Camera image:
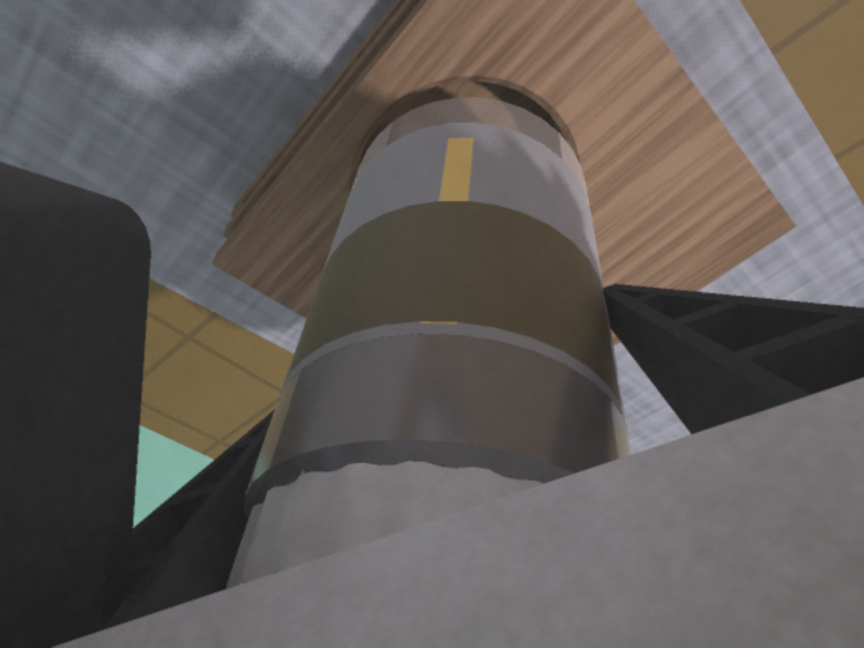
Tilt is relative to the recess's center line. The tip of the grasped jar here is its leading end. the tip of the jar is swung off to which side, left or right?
right
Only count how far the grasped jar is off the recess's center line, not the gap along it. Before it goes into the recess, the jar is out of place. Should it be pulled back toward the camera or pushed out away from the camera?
Pushed out
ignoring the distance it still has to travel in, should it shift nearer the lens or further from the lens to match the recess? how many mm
further from the lens, 4 mm
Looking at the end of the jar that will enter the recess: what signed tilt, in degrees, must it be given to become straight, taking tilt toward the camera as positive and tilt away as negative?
-1.7°
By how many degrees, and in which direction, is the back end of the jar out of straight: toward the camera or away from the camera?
1.7°, away from the camera
